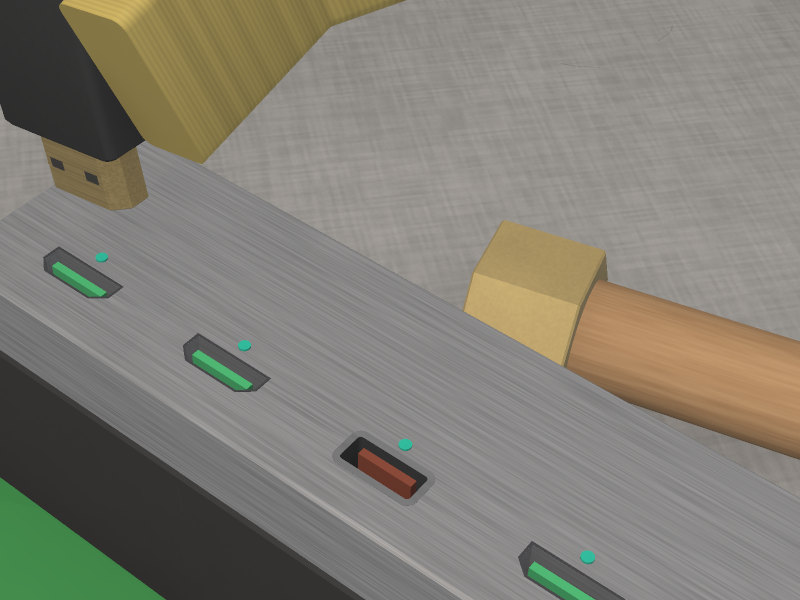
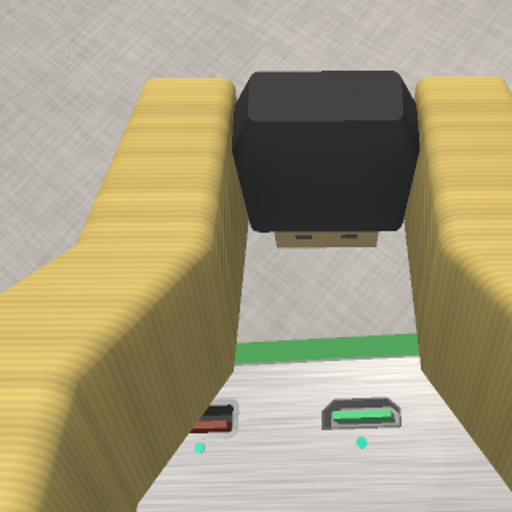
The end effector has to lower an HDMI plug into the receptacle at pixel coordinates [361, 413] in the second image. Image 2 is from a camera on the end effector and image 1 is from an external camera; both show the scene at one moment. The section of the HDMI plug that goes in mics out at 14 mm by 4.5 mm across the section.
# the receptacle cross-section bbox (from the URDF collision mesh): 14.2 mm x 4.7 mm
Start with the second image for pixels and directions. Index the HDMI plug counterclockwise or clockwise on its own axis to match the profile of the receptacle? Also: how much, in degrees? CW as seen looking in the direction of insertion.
0°

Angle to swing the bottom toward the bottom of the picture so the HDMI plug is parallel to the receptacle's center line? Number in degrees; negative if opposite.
0

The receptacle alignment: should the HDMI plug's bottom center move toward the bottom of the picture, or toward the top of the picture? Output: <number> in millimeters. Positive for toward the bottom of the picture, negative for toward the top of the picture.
17.7

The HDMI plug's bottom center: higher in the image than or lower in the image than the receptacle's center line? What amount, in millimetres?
17.7 mm higher
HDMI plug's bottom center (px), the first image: [96, 191]
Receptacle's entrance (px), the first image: [221, 365]
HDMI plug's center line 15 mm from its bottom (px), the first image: [66, 84]
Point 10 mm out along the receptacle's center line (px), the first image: [218, 319]
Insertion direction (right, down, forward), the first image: [-0.04, 0.71, 0.70]
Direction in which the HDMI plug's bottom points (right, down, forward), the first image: [0.09, 0.78, 0.62]
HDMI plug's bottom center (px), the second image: [326, 233]
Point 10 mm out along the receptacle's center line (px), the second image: [353, 404]
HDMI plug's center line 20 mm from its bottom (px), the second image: [326, 167]
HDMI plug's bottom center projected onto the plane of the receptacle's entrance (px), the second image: [365, 319]
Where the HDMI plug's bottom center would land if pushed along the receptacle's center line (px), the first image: [131, 430]
